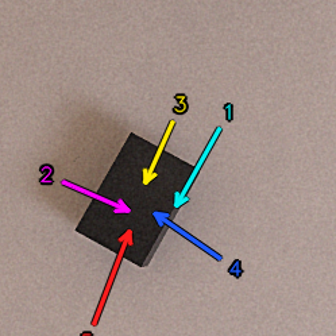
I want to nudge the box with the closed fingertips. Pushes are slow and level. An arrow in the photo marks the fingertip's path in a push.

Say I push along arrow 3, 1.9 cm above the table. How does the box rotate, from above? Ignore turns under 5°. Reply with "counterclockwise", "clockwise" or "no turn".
no turn
